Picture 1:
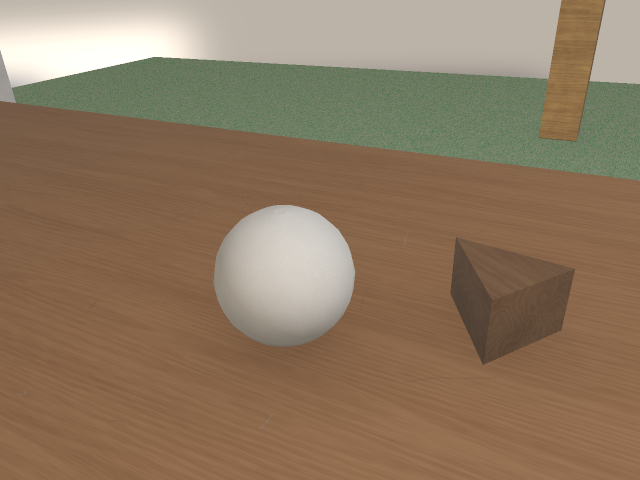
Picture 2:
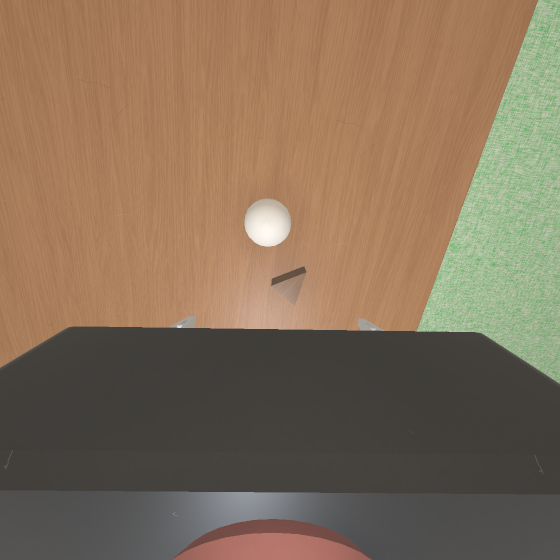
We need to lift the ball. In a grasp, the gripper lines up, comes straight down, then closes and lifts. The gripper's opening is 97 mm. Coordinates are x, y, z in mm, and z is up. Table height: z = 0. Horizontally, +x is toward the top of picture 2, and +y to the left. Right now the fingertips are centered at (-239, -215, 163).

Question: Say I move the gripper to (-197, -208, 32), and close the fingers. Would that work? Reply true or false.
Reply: true

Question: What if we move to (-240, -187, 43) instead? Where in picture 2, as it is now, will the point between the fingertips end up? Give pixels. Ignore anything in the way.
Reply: (252, 267)

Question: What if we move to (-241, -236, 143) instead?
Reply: (308, 308)

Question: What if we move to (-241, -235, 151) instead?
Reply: (308, 313)

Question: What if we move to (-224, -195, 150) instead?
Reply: (245, 288)

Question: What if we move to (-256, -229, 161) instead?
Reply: (300, 342)

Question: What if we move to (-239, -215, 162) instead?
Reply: (277, 319)

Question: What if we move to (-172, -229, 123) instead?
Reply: (298, 200)
